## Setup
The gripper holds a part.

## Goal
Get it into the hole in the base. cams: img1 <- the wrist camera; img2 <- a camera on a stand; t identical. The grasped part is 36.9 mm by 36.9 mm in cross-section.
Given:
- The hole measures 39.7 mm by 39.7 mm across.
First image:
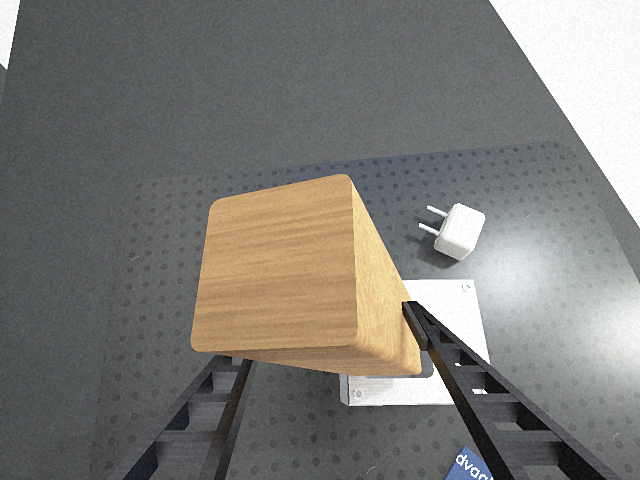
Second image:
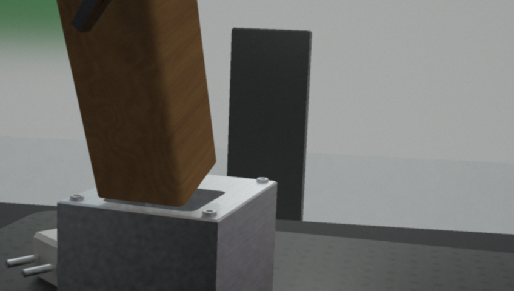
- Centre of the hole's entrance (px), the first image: [394, 339]
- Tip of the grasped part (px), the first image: [381, 337]
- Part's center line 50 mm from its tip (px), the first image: [358, 321]
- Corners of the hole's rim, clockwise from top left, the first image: [356, 304], [425, 303], [435, 377], [360, 378]
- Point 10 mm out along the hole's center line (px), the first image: [397, 337]
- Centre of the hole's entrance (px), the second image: [166, 196]
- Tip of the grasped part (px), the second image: [158, 177]
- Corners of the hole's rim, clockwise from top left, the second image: [99, 201], [144, 182], [228, 191], [192, 212]
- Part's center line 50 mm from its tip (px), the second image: [139, 59]
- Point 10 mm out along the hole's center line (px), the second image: [167, 172]
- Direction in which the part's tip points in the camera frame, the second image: [0.08, 0.88, 0.47]
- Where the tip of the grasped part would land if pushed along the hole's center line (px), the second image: [158, 200]
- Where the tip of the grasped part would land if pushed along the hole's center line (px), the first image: [379, 340]
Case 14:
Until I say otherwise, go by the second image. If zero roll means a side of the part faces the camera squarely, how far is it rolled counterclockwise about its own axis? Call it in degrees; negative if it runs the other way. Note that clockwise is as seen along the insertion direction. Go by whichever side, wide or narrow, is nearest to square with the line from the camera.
-29.4
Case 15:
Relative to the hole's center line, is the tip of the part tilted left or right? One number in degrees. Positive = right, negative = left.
8.8
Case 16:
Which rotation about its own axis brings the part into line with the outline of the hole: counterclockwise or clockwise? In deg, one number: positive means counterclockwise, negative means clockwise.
0.7
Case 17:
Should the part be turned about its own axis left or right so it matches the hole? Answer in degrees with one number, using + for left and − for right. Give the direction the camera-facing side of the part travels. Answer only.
-0.7
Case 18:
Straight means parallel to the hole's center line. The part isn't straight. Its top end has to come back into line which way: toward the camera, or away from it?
away
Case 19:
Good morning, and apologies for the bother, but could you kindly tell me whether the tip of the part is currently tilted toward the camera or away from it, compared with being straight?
Away
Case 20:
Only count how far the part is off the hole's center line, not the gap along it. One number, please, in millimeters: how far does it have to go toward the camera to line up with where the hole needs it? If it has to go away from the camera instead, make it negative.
-7.6 mm
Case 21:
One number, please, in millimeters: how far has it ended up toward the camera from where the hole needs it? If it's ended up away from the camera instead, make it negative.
+7.6 mm
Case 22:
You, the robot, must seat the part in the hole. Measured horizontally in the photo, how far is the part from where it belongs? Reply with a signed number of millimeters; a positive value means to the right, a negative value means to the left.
-3.3 mm
